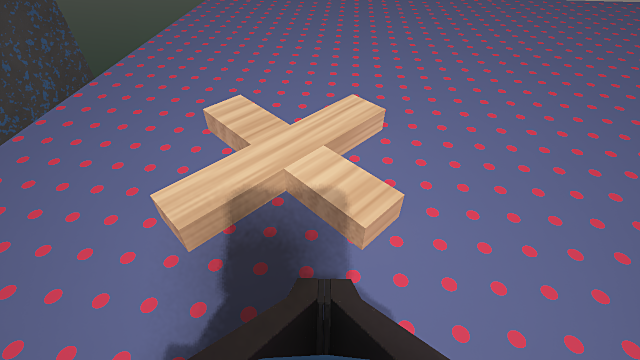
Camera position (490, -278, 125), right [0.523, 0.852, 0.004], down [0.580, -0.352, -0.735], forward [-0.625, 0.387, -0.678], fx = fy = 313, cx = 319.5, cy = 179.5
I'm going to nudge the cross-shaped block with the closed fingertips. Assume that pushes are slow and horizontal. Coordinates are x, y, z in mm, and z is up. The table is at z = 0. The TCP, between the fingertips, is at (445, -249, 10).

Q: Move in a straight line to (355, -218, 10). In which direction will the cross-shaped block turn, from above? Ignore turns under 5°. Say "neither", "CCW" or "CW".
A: neither

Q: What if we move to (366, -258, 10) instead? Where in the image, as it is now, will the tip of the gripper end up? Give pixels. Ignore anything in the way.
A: (228, 189)

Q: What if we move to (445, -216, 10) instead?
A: (390, 267)

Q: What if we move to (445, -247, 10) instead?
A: (328, 305)
